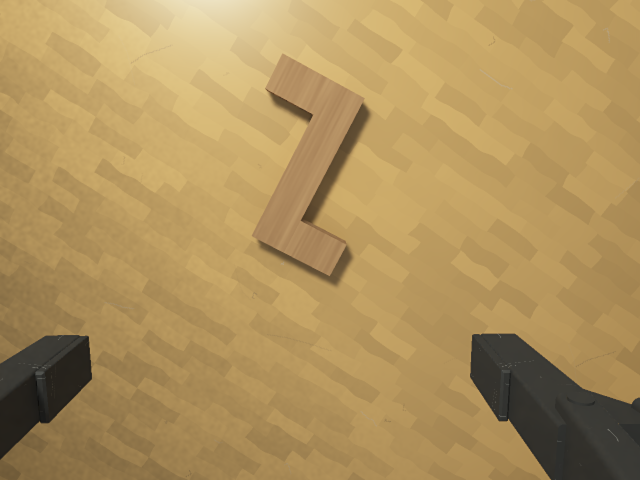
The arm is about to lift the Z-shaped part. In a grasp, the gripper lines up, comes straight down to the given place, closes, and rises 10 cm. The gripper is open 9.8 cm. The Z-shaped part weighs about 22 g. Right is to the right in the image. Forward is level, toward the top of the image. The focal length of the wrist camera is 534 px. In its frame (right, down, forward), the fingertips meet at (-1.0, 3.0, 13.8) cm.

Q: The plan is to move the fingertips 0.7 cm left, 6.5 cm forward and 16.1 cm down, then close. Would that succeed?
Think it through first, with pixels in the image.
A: Open fingertips: (194, 126) and (378, 125)
Their height above the table: 0.7 cm
Way in: clear.
The fingers overlap it by 0.6 cm from their tips.
Width at the pads: 2.1 cm
Once gripped, the pads press on it about 10° from head-on.
Weight: about 22 g
Center of mass: (307, 168), 2.6 cm horizontally from the middle of where it's gripped
The pads can hold that.
Answer: Yes

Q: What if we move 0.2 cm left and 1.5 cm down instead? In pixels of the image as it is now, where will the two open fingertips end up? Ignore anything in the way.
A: (105, 337) and (449, 336)

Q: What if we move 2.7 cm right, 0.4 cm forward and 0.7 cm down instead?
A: (202, 334) and (565, 332)

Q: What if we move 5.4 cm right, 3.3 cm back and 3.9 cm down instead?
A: (303, 405) and (591, 404)
